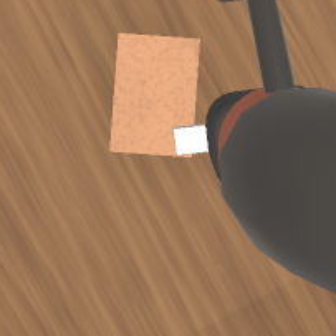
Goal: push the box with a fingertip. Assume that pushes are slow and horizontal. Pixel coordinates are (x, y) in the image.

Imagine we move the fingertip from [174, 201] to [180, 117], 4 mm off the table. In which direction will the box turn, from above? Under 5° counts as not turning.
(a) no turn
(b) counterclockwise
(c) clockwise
b
